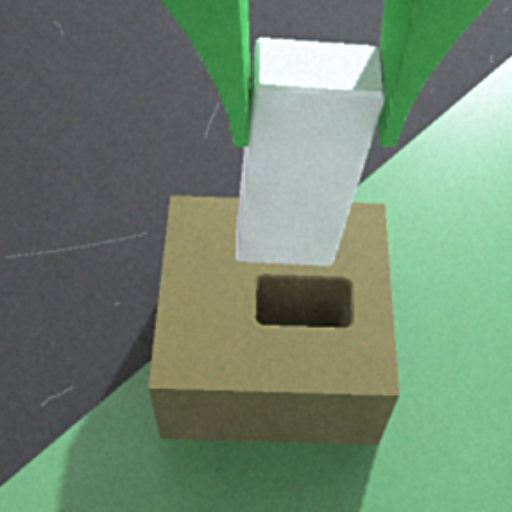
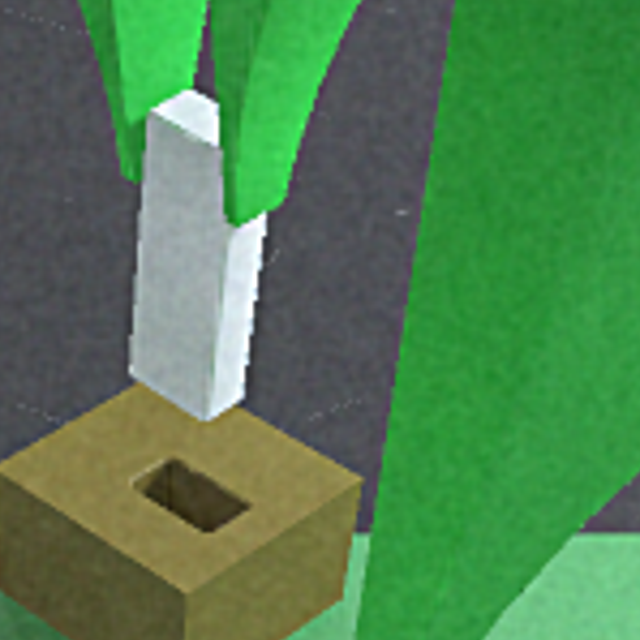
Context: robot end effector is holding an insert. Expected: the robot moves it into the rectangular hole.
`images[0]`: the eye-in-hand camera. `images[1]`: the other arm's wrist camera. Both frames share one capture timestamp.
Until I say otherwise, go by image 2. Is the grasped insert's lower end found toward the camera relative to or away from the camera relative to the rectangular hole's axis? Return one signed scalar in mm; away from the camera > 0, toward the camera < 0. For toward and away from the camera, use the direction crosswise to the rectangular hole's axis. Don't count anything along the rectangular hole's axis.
5.0

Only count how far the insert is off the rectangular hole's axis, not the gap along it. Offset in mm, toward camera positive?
-5.0 mm

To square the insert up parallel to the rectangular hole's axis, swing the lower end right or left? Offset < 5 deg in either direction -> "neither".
neither

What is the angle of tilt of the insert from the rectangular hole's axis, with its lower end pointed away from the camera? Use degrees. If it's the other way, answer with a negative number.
4

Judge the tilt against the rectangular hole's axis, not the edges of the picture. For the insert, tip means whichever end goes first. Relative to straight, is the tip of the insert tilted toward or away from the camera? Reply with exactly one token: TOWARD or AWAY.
AWAY

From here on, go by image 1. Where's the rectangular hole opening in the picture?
(303, 301)

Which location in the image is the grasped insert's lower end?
(284, 242)

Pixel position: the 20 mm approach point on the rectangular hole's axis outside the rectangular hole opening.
(310, 250)

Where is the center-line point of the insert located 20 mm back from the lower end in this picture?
(296, 183)

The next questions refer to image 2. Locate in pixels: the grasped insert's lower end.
(184, 388)

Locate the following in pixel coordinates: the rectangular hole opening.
(189, 493)

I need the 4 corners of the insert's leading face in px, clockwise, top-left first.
(132, 376), (165, 354), (238, 400), (204, 422)

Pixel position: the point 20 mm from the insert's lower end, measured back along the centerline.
(194, 288)

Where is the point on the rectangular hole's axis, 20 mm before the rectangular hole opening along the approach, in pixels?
(196, 398)

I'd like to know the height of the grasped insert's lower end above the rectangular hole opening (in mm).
18.5 mm

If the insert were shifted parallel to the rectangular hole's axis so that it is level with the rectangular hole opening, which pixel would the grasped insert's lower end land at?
(178, 476)

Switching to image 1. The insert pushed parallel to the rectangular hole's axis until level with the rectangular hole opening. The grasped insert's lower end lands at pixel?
(280, 290)

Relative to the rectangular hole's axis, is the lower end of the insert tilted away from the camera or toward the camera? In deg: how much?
away, 2 deg
